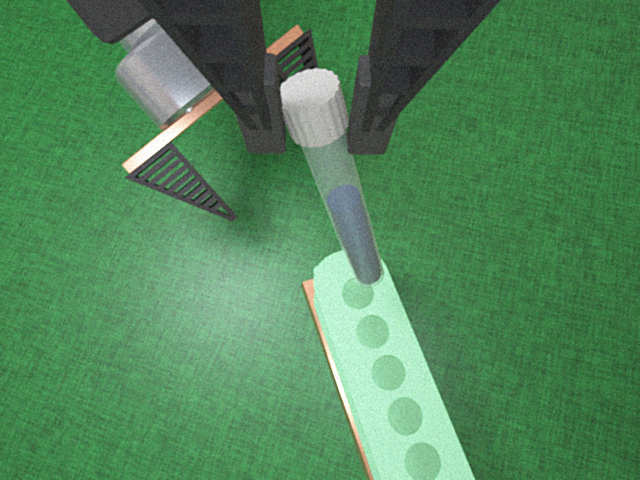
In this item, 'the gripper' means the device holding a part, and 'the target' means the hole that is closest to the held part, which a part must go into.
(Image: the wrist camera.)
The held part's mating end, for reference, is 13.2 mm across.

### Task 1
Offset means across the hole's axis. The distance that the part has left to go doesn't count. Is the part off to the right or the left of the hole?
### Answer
It's off to the right.
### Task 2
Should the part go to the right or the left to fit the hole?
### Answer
It should go to the left.
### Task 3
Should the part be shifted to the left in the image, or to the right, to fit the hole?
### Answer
It should be shifted to the left.
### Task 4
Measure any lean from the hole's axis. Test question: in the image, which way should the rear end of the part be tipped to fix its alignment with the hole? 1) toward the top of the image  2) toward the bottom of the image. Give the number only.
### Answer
2
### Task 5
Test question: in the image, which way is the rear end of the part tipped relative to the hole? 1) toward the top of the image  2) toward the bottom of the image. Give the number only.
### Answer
1
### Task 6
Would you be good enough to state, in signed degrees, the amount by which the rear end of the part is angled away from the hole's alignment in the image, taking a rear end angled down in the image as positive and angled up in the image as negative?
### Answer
-13.9°
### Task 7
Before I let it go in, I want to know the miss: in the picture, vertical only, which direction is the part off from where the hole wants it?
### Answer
Up
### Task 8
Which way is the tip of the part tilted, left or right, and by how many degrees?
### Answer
Right, 15.2 degrees
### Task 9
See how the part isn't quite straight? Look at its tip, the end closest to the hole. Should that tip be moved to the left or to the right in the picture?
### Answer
Left
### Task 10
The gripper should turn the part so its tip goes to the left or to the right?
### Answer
So the tip goes to the left.
